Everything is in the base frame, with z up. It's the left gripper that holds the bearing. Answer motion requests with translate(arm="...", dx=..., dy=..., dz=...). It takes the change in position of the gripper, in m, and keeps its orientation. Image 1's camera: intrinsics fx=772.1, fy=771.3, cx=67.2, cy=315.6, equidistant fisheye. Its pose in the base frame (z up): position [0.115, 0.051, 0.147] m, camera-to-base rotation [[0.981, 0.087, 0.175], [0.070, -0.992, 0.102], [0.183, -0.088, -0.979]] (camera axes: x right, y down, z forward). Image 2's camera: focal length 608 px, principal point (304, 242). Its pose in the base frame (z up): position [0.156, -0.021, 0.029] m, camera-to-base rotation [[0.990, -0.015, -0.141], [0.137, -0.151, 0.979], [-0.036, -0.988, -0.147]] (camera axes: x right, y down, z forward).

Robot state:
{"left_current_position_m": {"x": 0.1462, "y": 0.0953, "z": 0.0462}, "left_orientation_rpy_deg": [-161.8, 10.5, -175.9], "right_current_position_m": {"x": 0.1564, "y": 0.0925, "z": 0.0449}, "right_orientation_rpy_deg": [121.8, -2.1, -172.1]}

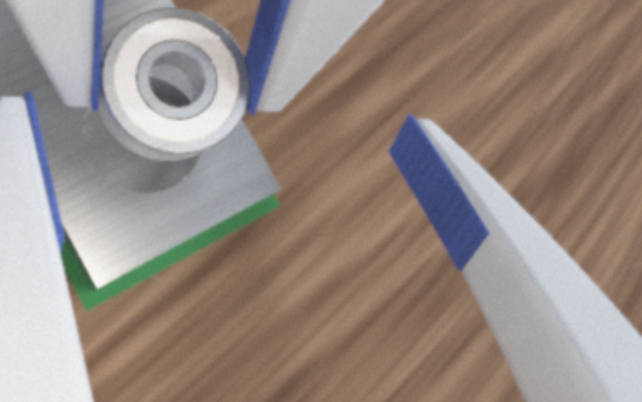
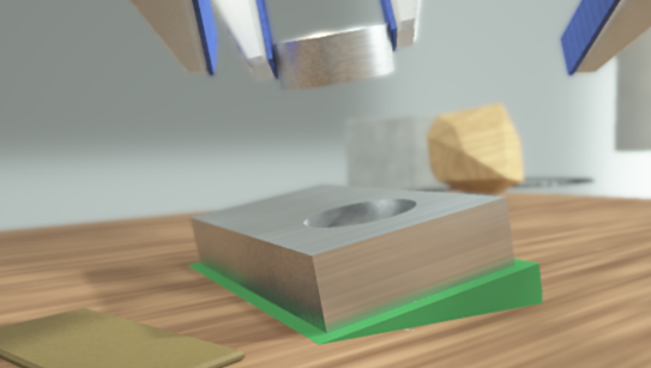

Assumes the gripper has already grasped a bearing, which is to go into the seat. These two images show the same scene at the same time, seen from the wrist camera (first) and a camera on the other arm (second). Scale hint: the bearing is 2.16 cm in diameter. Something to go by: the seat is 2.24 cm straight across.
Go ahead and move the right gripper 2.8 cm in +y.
translate(arm="right", dx=0.0000, dy=0.0280, dz=0.0000)
